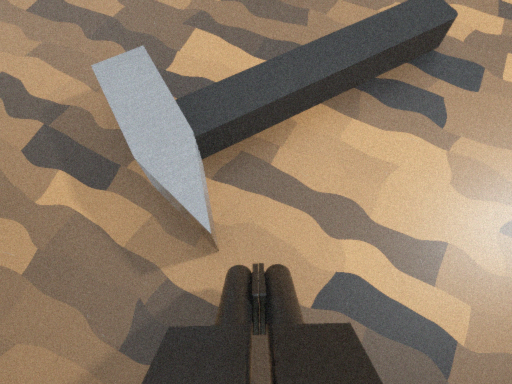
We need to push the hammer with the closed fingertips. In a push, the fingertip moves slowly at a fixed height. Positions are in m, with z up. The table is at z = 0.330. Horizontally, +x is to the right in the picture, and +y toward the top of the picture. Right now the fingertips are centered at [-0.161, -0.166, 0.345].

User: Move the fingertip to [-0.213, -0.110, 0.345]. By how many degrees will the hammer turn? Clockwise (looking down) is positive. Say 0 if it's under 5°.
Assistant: 23

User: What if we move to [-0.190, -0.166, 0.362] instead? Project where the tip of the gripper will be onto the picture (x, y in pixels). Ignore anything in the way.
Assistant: [181, 271]

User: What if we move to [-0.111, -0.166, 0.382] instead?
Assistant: [411, 258]

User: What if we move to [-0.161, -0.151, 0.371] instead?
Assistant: [258, 226]
